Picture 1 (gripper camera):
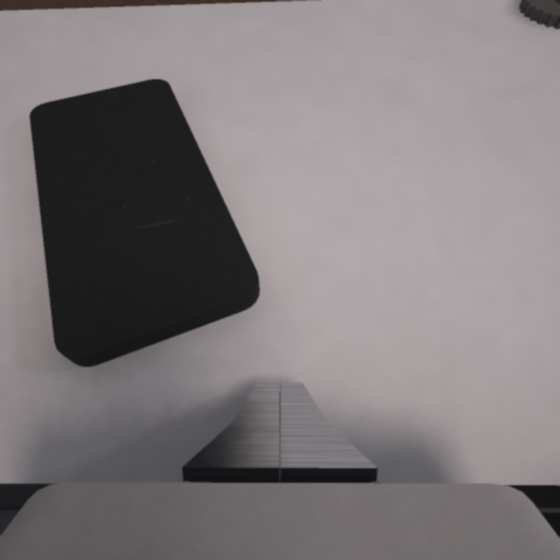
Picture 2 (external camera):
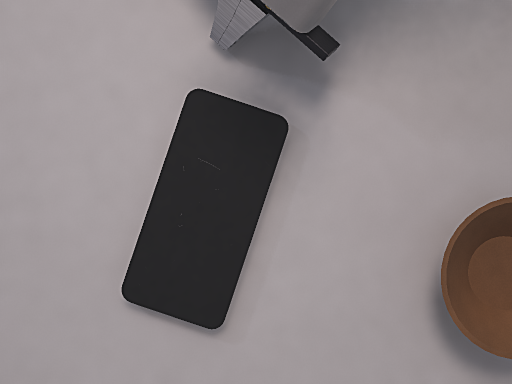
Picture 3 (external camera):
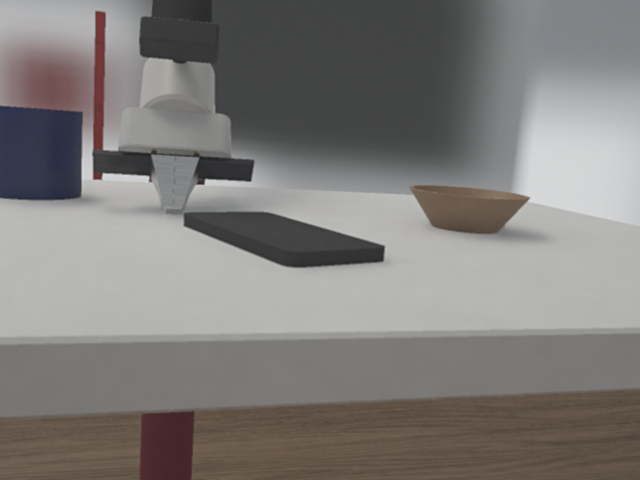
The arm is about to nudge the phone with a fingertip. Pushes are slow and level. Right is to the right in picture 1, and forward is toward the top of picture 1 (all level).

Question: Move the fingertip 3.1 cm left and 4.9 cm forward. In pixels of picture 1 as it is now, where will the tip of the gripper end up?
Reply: (202, 266)

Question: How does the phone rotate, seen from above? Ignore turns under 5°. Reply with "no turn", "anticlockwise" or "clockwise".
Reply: no turn

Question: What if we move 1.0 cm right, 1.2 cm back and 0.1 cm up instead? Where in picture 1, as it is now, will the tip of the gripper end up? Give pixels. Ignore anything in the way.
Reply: (313, 430)
